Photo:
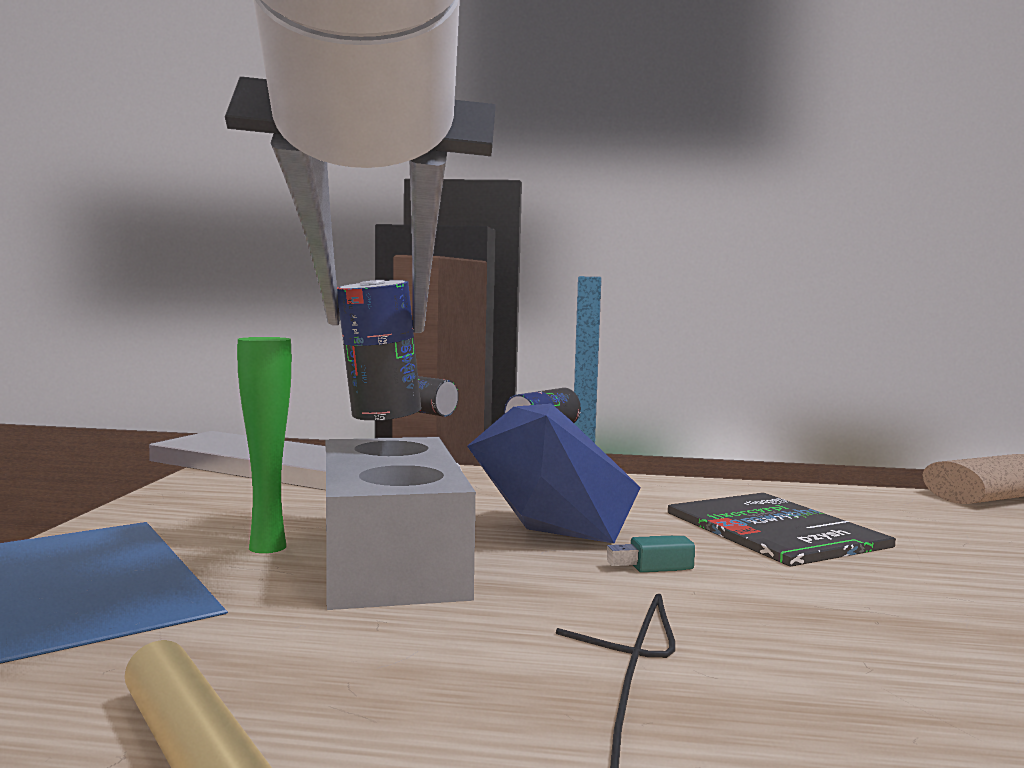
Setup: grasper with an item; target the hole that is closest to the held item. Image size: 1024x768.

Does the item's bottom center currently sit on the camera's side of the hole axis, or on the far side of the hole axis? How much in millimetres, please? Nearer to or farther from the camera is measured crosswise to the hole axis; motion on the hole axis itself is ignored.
Can't tell exactly from this view: somewhere between 6 mm to the camera's side and 4 mm to the far side. A closer look or another angle would help.
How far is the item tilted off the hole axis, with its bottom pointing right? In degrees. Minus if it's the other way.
6.4
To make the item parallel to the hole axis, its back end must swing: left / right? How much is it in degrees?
Right, 6.4°
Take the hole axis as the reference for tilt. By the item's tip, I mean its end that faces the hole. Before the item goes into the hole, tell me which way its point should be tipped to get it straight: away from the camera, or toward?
Toward
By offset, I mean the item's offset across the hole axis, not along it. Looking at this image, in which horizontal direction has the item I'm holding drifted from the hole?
To the left.
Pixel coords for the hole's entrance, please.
x=391, y=448
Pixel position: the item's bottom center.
x=386, y=412
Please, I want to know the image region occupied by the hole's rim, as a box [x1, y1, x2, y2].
[354, 440, 428, 456]
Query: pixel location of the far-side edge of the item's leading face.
x=386, y=404
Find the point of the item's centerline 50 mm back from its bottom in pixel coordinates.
x=375, y=307
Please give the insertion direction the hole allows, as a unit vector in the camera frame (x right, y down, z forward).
[-0.02, 0.99, 0.13]
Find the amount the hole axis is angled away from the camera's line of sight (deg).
77.8°
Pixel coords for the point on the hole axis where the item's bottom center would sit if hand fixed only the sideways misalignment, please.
x=391, y=412
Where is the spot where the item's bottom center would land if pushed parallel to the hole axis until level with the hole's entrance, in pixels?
x=386, y=448
